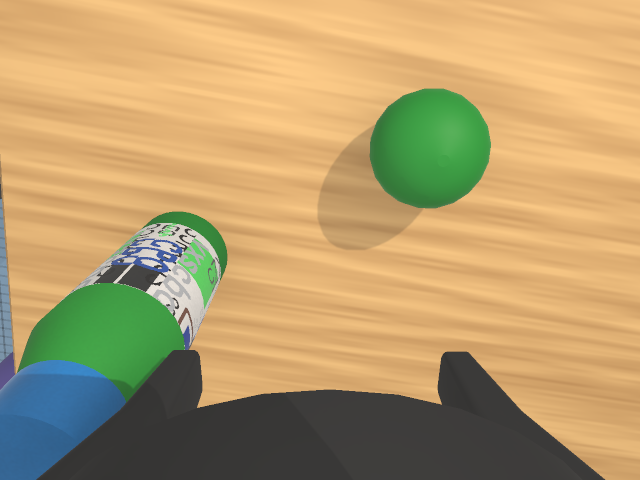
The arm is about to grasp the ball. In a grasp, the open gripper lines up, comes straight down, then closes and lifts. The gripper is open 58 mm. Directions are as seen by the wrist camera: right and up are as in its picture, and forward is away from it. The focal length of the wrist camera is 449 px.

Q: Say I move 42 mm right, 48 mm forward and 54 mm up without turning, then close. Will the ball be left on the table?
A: No.
